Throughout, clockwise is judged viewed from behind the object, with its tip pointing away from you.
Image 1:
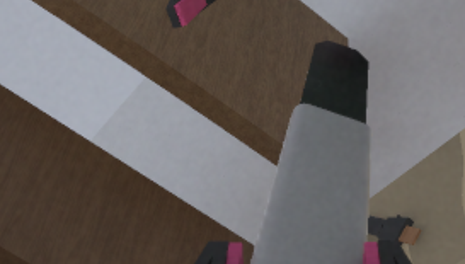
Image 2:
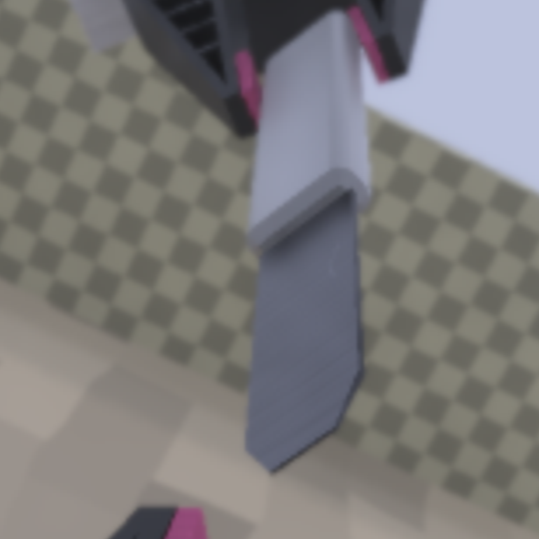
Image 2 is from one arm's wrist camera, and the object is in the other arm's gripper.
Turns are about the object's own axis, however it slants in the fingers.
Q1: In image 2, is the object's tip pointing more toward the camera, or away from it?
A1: toward

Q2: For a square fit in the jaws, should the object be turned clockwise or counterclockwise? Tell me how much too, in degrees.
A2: 18 degrees counterclockwise

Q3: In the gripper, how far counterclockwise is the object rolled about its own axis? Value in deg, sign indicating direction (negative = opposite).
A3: -18
